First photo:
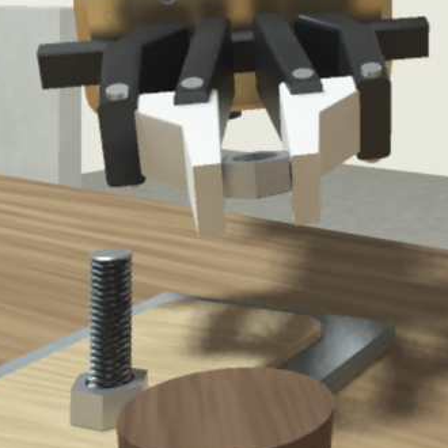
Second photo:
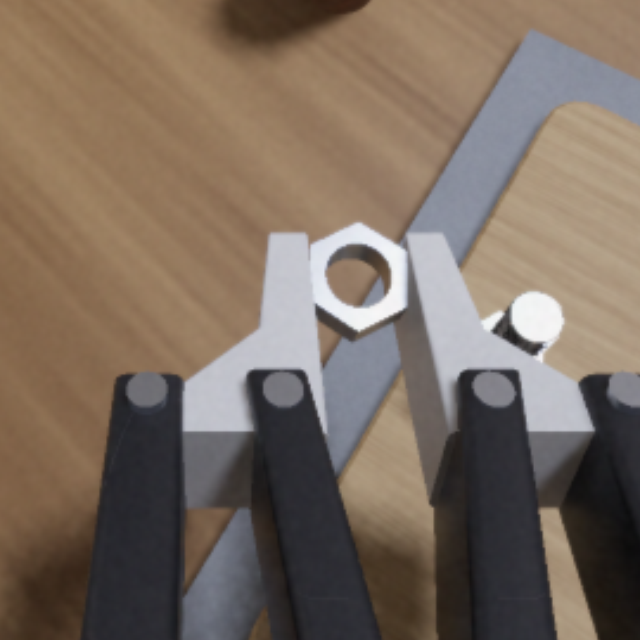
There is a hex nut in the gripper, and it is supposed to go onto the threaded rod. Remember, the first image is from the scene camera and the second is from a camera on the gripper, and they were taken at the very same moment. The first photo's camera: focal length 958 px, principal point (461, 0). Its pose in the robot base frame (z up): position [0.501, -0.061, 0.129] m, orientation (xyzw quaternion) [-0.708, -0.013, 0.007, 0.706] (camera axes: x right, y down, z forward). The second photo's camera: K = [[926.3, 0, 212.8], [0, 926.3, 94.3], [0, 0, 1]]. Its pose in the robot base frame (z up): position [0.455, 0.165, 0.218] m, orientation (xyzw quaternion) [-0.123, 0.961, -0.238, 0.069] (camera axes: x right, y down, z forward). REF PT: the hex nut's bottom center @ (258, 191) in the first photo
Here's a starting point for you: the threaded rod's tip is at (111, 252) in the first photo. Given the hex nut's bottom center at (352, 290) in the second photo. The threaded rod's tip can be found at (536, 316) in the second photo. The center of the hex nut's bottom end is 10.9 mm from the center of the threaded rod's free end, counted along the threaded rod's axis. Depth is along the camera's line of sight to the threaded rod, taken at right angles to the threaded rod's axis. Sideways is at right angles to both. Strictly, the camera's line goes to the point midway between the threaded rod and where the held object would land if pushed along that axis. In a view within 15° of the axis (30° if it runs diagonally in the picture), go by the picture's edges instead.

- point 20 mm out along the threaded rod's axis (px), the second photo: (573, 275)
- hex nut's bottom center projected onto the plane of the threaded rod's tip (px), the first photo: (257, 246)

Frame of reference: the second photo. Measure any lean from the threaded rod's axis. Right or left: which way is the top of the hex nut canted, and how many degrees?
Right, 4 degrees

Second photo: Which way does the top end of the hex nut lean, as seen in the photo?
Right
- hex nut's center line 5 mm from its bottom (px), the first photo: (256, 166)
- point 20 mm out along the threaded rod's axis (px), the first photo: (111, 148)
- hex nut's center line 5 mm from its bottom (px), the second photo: (357, 279)
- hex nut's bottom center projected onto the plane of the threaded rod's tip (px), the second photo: (347, 311)

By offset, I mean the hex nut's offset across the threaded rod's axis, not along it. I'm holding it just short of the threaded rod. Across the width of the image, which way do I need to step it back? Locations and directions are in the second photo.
To the right.

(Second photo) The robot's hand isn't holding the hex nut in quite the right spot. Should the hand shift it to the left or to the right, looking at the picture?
It should shift it to the right.
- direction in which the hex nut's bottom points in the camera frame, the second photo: [0.00, 0.47, 0.88]
